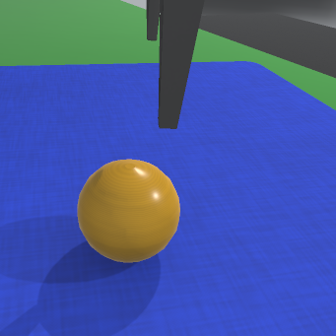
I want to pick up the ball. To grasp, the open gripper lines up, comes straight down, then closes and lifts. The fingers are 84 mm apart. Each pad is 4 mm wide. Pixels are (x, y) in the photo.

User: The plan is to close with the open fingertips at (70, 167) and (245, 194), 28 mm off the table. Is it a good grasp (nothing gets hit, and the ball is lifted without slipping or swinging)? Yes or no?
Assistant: No
